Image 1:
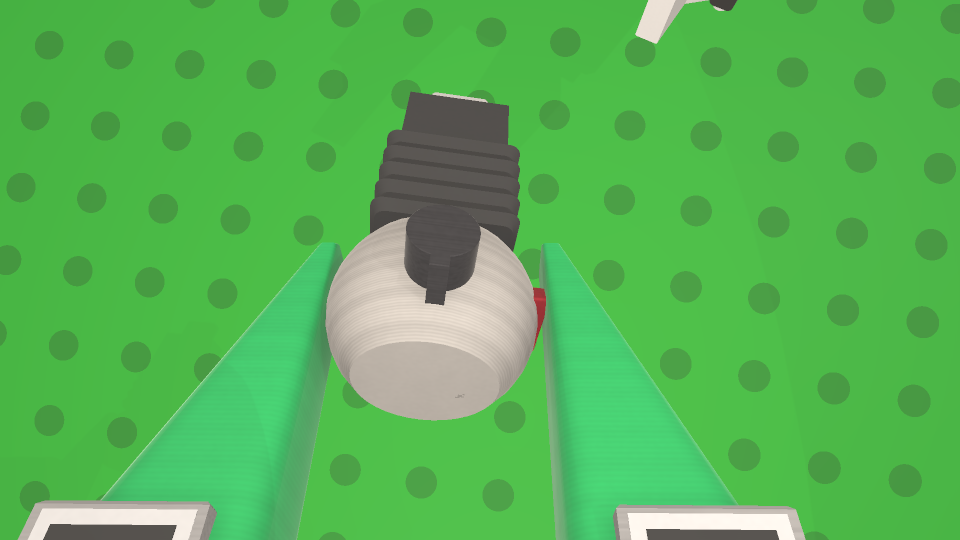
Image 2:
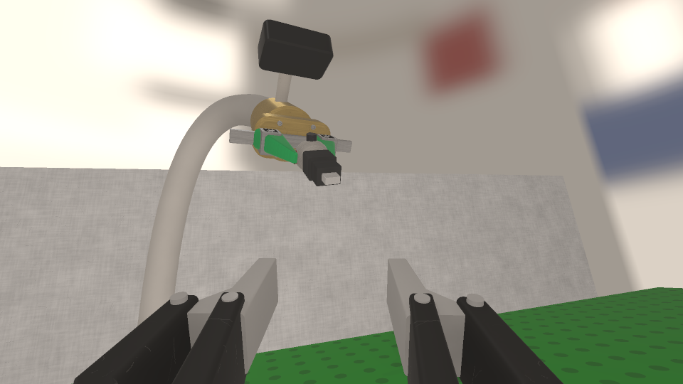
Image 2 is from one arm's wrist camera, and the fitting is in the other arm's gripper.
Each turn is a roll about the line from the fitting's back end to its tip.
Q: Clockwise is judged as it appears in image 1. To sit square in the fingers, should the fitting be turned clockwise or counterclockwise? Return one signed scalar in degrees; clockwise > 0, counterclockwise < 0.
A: -8

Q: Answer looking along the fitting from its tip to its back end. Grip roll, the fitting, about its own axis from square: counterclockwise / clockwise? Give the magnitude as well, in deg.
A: Counterclockwise, 8°

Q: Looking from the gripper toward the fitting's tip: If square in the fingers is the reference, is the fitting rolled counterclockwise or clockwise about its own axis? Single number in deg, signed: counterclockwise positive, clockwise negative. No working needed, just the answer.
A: -8

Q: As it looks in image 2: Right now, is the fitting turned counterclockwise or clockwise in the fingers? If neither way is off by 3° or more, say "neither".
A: Counterclockwise
